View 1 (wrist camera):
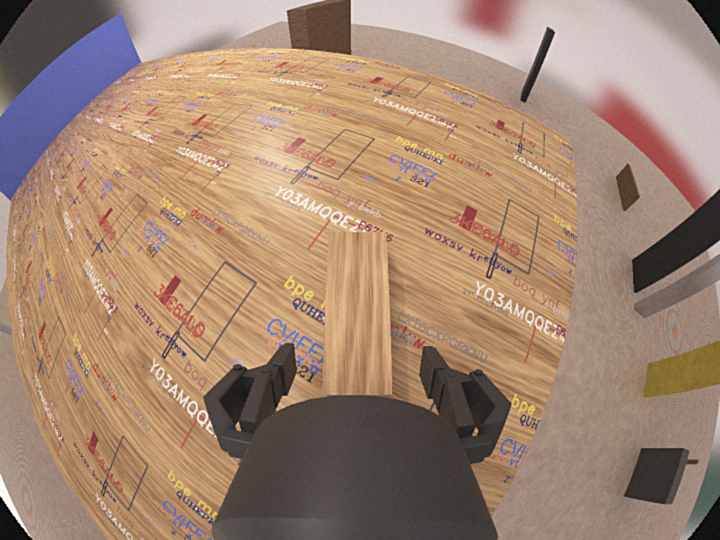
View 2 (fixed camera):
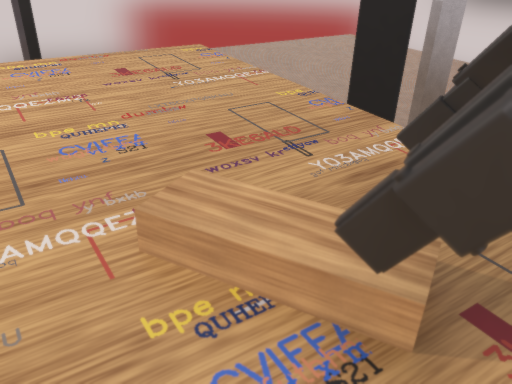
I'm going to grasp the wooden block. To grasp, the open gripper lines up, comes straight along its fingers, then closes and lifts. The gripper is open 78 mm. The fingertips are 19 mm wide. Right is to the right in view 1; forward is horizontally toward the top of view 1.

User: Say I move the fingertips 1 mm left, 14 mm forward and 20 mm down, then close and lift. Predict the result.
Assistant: The fingers miss it, and close on air.

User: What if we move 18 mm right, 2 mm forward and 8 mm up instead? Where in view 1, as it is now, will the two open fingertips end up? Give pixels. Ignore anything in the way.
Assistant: [323, 355] and [452, 355]

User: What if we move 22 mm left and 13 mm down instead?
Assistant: [270, 358] and [384, 363]

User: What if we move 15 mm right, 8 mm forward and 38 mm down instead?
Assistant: [327, 354] and [428, 354]
